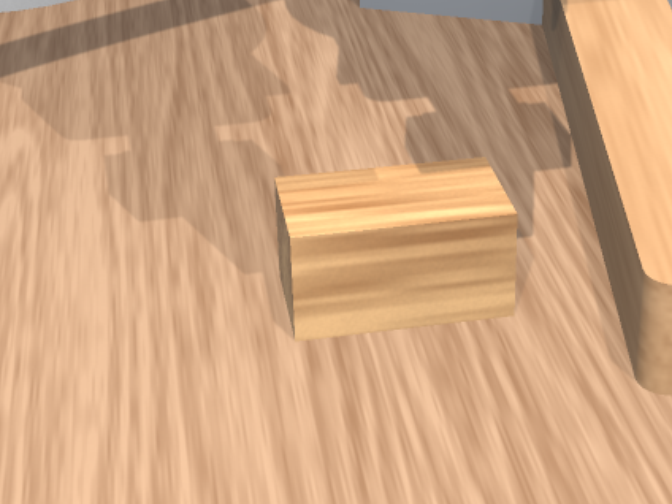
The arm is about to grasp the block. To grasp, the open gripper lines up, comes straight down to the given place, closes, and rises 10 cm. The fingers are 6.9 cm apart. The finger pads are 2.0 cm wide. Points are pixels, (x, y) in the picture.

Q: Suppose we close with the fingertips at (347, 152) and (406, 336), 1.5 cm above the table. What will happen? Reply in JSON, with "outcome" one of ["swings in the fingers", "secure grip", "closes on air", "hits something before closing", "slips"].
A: {"outcome": "secure grip"}
